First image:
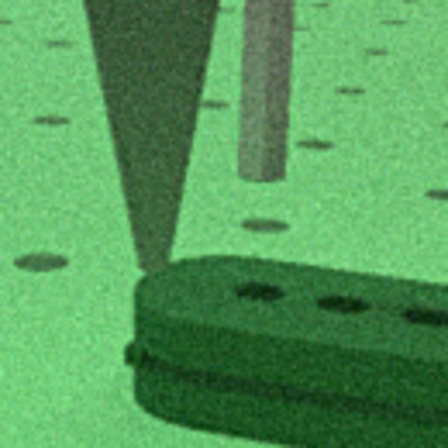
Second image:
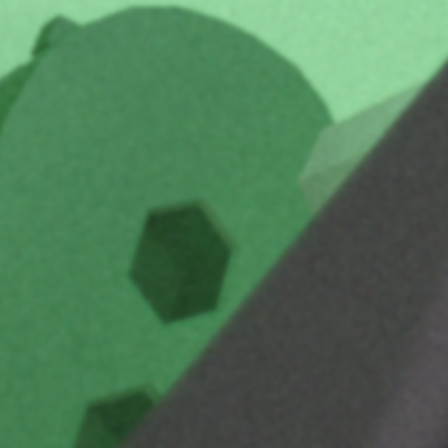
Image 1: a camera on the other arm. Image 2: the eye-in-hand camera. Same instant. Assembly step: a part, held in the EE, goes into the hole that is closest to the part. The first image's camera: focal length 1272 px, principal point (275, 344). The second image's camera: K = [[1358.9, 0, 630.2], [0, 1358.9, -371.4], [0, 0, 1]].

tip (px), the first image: (261, 176)
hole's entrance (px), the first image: (260, 290)
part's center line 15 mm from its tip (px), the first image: (265, 86)
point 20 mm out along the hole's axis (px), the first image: (266, 176)
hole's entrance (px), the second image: (185, 261)
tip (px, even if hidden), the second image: (344, 187)
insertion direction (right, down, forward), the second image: [-0.72, 0.48, 0.50]
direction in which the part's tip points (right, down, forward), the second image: [-0.72, 0.48, 0.50]
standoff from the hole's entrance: 20 mm
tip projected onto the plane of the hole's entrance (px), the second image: (199, 252)
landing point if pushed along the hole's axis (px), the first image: (256, 287)

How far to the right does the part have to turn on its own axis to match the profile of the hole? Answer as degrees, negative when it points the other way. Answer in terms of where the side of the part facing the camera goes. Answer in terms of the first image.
13

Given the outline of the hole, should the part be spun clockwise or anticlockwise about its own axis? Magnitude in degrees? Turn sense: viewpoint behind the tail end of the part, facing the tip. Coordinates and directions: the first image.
anticlockwise, 13°

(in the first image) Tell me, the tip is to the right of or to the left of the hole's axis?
left

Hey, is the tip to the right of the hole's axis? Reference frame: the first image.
no

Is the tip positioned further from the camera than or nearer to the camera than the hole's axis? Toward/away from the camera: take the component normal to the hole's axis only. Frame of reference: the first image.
further

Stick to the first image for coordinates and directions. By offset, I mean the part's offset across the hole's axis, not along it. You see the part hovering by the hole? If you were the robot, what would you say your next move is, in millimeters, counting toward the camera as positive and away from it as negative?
+1 mm
